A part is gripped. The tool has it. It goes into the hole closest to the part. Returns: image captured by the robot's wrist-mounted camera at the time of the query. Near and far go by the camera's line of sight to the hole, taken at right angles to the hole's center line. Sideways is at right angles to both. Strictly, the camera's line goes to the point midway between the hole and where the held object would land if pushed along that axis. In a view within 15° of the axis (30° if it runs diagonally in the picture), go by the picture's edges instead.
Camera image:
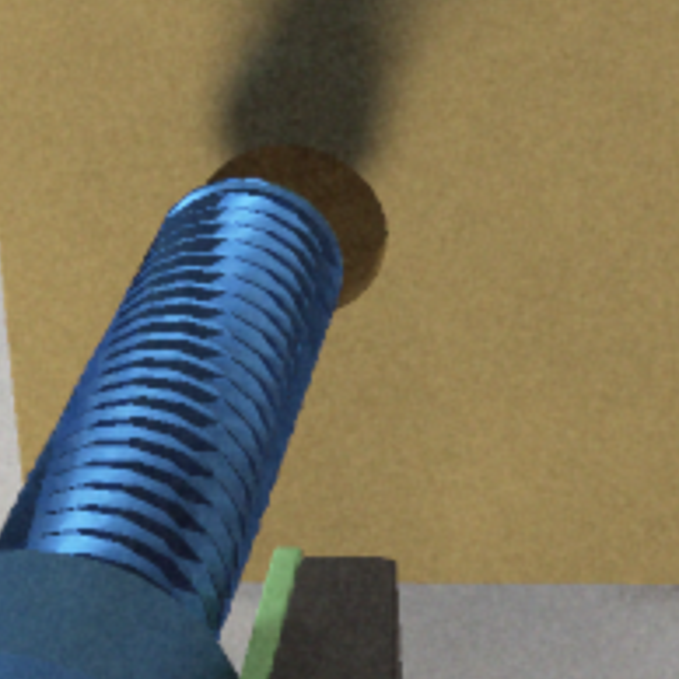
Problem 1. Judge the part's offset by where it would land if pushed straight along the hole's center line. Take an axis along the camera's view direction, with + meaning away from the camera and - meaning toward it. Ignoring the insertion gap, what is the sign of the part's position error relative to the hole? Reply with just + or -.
-
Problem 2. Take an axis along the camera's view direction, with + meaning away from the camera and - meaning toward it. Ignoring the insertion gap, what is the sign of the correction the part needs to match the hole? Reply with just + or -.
+
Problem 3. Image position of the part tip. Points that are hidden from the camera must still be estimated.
(250, 261)
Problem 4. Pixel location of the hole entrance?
(289, 232)
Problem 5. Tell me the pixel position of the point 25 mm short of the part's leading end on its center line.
(177, 428)
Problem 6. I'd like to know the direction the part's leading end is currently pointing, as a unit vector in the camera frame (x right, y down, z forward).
[0.03, -0.30, 0.95]
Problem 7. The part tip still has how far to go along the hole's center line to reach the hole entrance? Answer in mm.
11.7 mm
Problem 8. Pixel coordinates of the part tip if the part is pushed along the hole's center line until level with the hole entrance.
(275, 193)
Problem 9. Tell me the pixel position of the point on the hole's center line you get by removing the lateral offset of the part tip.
(265, 303)
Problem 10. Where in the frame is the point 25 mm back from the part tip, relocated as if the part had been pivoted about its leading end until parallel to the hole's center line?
(187, 435)
